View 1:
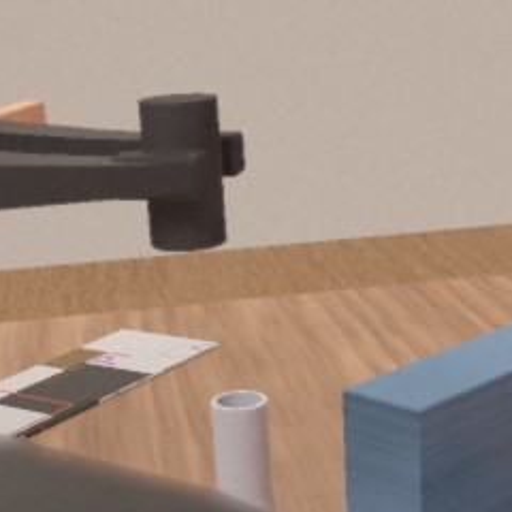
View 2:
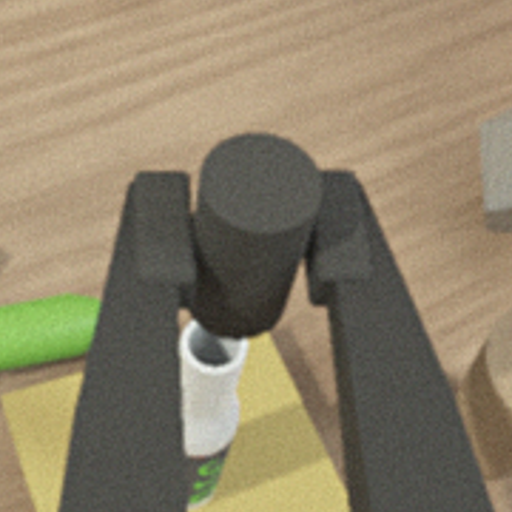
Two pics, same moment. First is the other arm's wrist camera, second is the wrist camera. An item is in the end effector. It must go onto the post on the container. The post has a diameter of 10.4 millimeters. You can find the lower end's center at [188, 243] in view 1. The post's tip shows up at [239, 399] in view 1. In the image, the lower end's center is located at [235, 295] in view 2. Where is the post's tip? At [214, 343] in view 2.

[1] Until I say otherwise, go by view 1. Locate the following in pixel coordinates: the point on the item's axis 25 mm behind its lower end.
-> [177, 99]
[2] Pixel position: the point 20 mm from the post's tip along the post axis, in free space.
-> [232, 293]
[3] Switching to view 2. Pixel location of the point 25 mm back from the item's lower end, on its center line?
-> [261, 181]
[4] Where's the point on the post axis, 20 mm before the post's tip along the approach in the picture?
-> [228, 280]
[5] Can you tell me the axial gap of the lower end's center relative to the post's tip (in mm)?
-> 28.9 mm
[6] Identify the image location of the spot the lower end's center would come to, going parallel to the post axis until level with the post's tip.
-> [213, 386]
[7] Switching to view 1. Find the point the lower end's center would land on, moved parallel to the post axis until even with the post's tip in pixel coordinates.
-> [200, 397]
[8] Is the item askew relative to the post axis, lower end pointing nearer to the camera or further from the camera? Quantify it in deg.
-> 0°
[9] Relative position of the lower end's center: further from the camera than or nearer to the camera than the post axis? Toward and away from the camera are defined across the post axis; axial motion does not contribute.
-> Further
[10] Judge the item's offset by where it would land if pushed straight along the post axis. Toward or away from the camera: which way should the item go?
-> Toward the camera
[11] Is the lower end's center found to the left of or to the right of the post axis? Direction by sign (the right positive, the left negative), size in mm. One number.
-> -7.0
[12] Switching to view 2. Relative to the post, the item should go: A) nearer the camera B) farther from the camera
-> B
